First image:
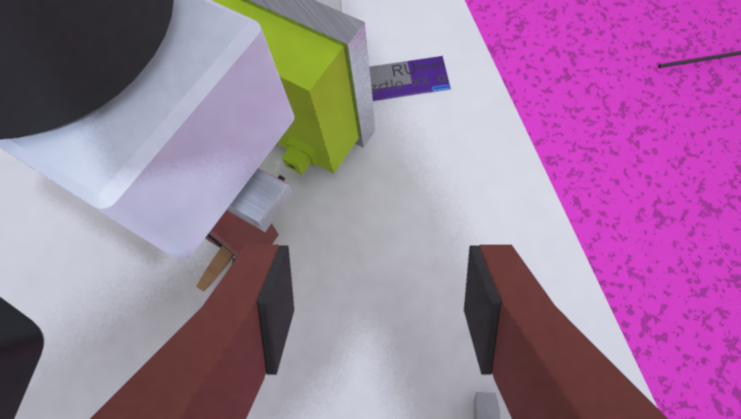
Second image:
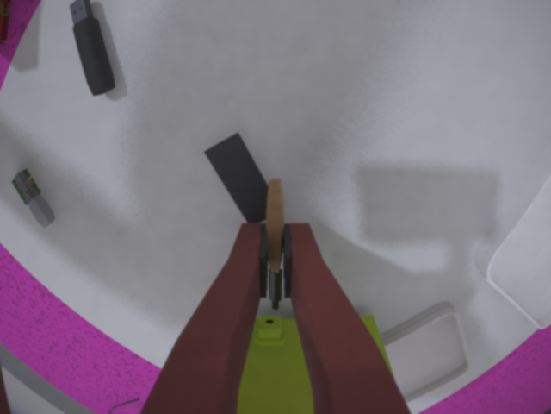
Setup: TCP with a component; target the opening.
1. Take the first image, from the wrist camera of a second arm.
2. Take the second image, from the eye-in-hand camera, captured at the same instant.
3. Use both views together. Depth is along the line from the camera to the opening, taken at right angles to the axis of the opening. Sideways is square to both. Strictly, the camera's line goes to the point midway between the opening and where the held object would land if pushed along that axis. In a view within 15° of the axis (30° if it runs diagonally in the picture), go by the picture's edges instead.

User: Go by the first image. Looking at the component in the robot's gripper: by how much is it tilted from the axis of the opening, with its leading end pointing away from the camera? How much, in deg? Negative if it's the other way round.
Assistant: 0
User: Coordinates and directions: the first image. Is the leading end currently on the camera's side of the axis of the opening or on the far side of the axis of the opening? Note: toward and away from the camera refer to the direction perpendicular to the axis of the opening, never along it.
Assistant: far side
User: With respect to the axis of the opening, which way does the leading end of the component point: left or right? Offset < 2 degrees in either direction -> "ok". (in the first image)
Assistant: ok
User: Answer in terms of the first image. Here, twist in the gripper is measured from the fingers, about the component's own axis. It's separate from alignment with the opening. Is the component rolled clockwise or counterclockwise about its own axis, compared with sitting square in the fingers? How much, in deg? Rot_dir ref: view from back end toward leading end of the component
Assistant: Hard to tell from this view: somewhere between 42 degrees clockwise and 2 degrees clockwise. A closer look or another angle would help.
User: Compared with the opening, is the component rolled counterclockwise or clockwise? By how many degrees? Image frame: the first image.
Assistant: Hard to tell from this view: probably between 48 degrees clockwise and 8 degrees clockwise. I'd look again from closer, or from another side.
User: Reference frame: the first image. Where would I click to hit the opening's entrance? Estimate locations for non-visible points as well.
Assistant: (291, 166)
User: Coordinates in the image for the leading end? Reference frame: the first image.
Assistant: (282, 176)
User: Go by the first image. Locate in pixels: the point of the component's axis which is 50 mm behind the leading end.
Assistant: (219, 263)
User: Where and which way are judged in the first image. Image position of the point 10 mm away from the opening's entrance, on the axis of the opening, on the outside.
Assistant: (279, 183)
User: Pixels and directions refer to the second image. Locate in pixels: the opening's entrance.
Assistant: (269, 321)
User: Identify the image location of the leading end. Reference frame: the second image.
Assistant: (275, 307)
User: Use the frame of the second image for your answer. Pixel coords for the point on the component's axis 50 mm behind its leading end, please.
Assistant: (275, 213)
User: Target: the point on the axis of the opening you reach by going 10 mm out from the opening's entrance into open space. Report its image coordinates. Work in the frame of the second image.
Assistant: (269, 307)
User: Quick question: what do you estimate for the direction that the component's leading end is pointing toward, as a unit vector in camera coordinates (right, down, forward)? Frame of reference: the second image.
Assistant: [0.00, 0.91, 0.42]
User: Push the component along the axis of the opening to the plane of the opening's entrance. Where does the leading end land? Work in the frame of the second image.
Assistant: (275, 315)
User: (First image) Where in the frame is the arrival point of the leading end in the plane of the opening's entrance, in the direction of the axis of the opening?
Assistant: (289, 168)
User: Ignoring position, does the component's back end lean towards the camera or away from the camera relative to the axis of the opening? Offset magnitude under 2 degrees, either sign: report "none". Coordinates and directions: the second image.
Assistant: none
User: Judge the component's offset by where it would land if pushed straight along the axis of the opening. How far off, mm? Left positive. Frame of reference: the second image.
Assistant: -3 mm
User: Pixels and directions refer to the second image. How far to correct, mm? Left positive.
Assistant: 3 mm
